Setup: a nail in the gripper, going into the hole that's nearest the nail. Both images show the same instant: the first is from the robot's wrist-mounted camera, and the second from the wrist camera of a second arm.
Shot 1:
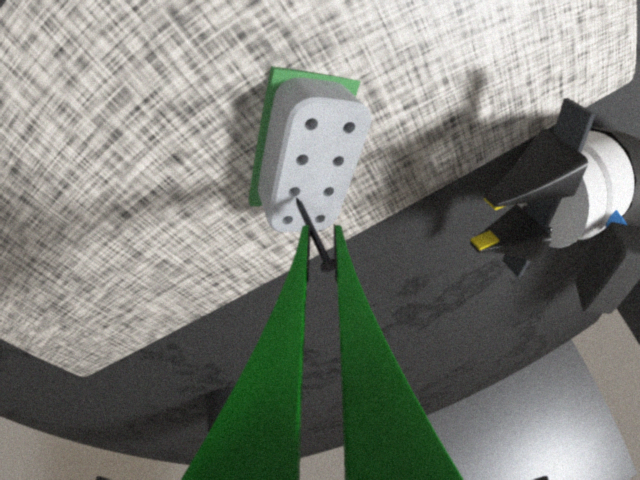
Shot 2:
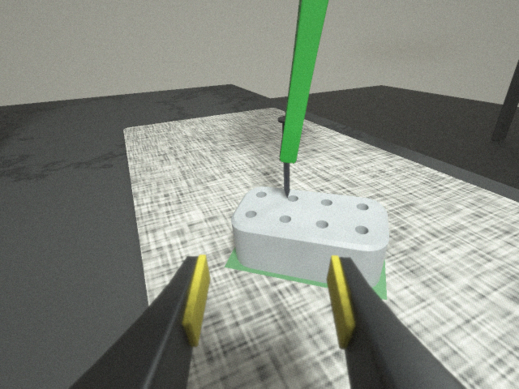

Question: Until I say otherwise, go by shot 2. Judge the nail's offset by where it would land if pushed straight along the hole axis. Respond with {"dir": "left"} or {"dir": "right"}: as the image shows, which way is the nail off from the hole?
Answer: {"dir": "left"}
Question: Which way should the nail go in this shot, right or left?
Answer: It should go right.
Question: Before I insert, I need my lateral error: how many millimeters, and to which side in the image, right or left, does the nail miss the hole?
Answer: 3 mm, left
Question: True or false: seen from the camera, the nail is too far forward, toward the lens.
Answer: True
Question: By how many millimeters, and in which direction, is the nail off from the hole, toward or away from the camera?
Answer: 1 mm toward the camera
